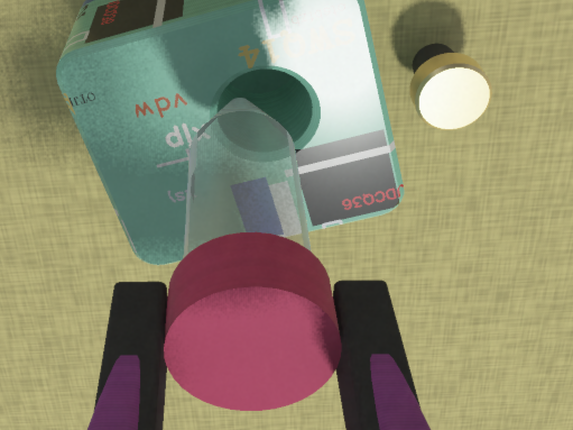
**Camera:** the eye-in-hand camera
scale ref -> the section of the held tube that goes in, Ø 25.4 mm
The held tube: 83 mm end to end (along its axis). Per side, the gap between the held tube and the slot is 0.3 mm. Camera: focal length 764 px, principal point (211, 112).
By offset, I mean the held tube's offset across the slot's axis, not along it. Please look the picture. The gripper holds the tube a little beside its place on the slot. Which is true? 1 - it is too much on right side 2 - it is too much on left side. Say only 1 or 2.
2
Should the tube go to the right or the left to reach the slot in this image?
The right
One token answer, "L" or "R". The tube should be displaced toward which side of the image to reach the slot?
R
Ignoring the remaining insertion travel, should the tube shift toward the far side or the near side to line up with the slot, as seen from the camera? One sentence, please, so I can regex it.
It should shift toward the far side.
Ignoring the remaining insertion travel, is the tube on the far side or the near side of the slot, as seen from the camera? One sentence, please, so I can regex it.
It is on the near side.
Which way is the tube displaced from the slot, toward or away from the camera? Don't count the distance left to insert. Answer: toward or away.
toward
